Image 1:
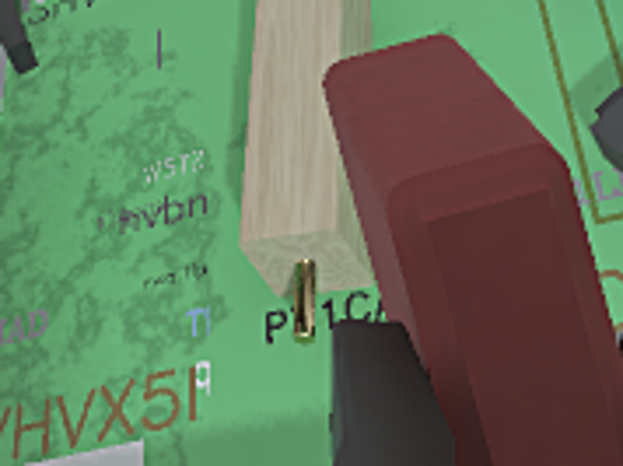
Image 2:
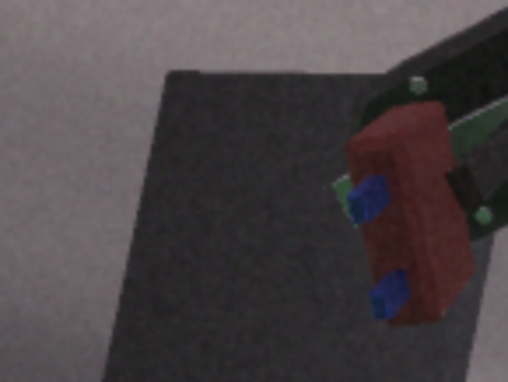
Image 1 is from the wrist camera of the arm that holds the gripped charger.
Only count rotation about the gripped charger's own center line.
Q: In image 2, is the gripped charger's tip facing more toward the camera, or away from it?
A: Toward
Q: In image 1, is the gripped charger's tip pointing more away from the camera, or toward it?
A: Away
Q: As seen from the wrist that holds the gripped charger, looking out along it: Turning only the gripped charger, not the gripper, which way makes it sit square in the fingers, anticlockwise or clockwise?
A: Clockwise
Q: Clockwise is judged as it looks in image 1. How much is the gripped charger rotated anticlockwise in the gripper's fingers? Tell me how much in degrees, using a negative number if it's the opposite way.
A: +17
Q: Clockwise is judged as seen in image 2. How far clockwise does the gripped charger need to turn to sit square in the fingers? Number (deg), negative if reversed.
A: -17
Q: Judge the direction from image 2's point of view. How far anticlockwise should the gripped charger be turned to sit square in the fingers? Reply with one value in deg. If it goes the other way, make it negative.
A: +17
